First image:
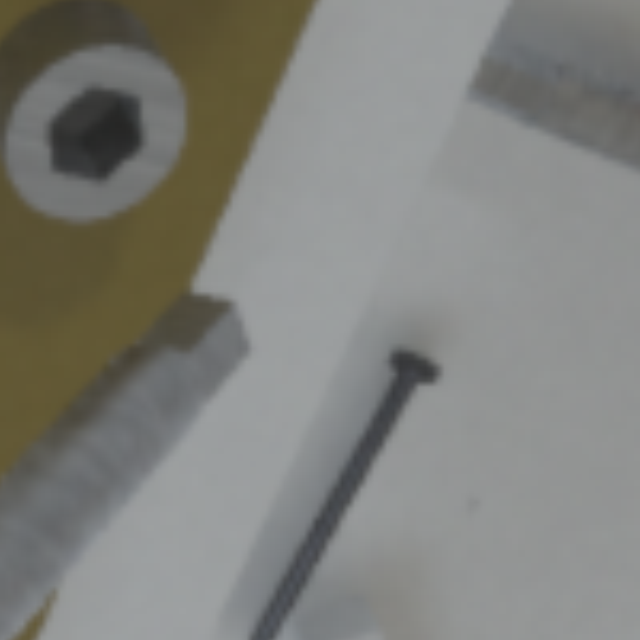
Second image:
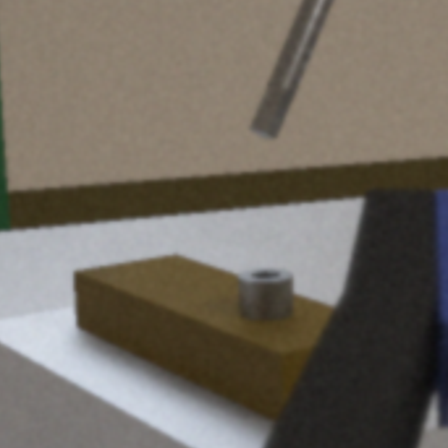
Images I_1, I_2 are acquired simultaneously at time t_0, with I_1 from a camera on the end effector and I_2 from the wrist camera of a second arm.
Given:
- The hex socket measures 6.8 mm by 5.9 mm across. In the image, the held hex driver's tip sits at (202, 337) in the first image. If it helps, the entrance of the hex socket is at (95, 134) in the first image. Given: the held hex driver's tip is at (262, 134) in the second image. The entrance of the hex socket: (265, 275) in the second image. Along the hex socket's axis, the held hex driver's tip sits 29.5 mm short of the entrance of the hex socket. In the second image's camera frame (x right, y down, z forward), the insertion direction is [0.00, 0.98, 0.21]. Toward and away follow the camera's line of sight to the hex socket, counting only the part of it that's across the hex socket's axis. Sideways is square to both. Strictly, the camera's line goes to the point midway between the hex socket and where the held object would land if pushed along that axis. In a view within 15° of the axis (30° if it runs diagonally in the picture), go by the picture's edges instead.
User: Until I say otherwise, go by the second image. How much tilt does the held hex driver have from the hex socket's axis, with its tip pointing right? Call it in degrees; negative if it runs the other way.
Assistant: -23

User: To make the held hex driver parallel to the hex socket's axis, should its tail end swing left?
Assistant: yes

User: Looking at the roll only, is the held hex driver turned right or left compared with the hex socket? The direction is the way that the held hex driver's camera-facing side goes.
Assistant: right

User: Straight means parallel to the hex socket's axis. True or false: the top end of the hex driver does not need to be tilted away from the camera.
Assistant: True

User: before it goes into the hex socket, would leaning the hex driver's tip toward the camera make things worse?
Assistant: yes
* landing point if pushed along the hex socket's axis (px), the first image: (93, 135)
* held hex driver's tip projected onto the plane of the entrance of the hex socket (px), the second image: (265, 274)
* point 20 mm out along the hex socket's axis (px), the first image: (167, 267)
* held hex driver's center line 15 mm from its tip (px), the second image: (289, 69)

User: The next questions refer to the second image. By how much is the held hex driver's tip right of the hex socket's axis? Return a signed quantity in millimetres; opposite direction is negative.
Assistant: 0.0

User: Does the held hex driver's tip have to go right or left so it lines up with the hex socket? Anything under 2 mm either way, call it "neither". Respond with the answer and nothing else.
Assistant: neither
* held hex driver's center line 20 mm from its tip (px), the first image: (93, 458)

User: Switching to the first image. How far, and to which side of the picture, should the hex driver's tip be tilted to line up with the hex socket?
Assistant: 23° to the left

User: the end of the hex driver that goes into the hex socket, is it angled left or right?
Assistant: right
